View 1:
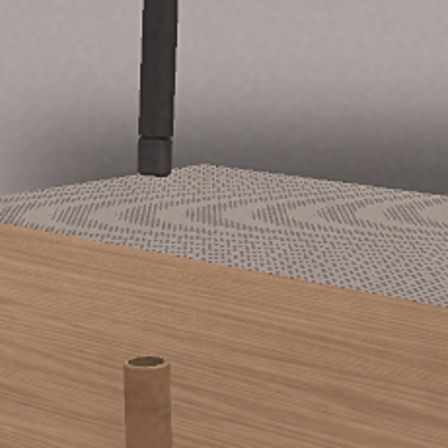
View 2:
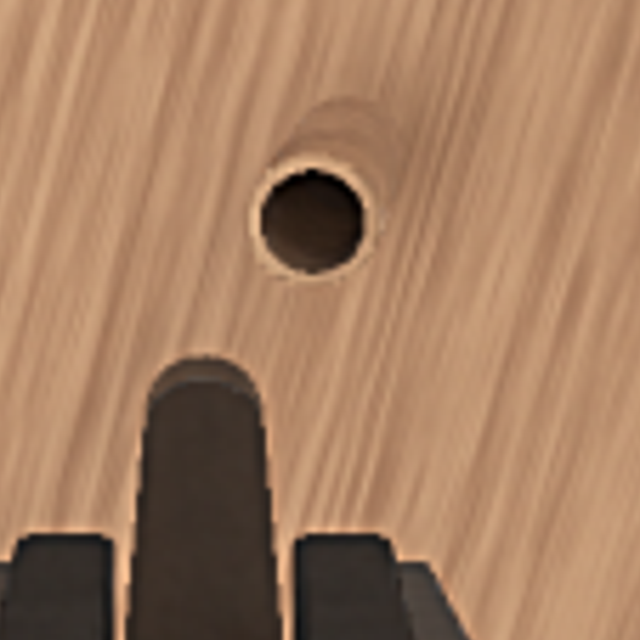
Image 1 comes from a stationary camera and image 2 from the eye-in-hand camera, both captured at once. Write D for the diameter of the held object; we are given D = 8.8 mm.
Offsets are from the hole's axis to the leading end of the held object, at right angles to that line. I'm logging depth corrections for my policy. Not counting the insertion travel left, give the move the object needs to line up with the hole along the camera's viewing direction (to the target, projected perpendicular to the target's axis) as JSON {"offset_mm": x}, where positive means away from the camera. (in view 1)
{"offset_mm": 7}
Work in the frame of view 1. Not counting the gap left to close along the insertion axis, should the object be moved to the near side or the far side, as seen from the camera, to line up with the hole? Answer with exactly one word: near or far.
far
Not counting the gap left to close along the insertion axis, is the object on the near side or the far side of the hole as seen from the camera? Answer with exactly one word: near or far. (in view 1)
near
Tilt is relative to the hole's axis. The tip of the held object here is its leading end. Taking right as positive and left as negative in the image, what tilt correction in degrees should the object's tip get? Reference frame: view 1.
3.9°
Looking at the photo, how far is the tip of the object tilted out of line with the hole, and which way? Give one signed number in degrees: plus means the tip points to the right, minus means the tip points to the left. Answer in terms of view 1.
-3.9°
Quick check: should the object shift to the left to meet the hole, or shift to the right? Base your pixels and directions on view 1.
It should shift to the left.
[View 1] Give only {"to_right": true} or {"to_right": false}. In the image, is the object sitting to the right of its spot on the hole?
{"to_right": true}
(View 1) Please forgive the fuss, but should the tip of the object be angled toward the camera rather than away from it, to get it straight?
No
